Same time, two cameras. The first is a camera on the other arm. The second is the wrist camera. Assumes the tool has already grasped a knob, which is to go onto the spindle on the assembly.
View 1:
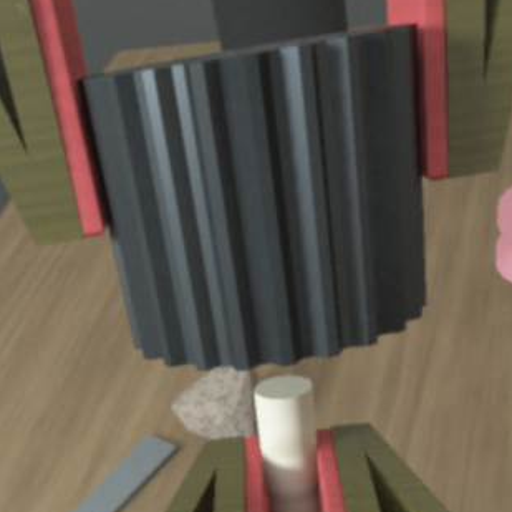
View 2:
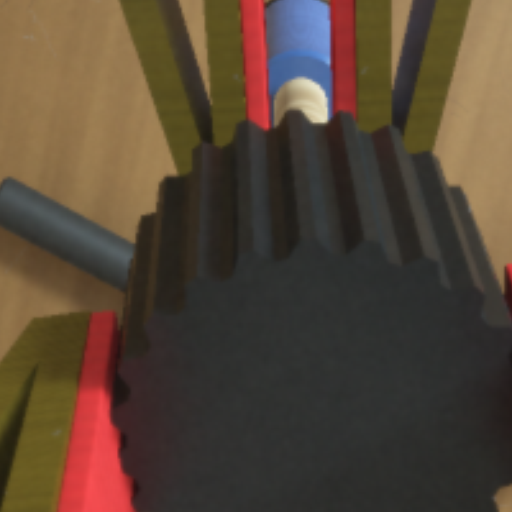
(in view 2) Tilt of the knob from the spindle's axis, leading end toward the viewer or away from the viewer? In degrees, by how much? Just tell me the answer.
2.9° toward

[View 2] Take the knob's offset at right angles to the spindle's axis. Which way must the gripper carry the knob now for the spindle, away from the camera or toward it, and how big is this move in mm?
Away from the camera, 0.6 mm.

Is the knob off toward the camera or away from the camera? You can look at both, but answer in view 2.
toward the camera

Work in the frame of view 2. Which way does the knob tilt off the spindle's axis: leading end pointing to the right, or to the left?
Left

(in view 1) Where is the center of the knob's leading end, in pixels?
(277, 317)

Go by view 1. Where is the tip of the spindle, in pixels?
(283, 387)

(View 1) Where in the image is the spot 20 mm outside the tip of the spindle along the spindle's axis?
(263, 193)

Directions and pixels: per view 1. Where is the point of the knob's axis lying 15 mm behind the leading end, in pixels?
(257, 160)

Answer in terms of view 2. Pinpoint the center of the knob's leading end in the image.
(306, 281)

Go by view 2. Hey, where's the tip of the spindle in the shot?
(307, 252)

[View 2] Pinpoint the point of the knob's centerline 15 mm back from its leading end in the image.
(315, 371)

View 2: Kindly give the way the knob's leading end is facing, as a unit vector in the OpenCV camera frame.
[-0.02, -0.58, 0.81]

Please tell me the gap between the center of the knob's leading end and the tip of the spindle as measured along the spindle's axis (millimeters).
7.9

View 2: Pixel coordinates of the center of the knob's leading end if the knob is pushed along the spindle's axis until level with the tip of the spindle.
(304, 245)

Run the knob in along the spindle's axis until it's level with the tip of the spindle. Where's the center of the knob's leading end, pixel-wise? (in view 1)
(284, 389)
